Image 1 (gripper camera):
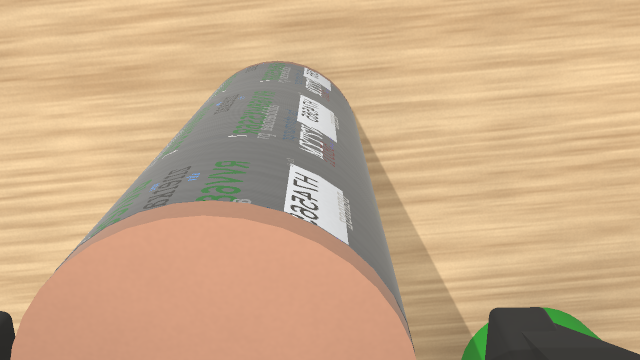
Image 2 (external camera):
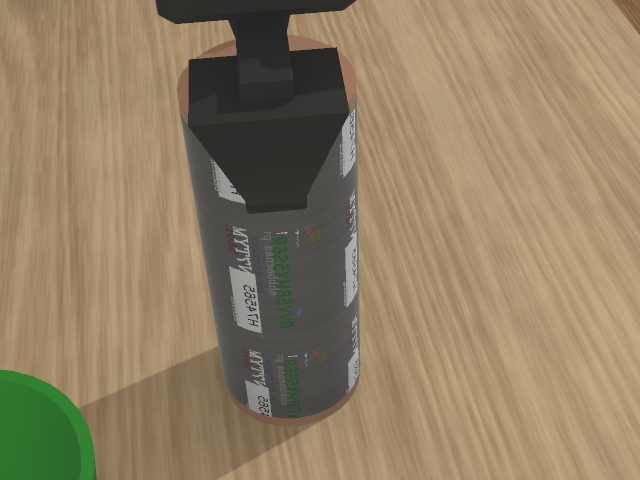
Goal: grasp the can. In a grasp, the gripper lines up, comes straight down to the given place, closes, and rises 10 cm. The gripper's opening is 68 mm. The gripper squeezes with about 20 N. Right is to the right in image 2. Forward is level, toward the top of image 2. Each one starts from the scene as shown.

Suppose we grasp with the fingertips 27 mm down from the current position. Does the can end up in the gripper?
Yes

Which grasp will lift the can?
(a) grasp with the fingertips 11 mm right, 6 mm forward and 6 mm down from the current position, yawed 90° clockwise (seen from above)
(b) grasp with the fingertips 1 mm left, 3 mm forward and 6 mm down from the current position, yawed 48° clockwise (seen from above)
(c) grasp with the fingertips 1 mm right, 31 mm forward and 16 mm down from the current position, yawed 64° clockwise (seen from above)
(b)

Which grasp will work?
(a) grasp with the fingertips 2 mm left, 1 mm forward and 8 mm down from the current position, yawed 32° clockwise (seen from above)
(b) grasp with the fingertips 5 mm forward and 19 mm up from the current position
(a)
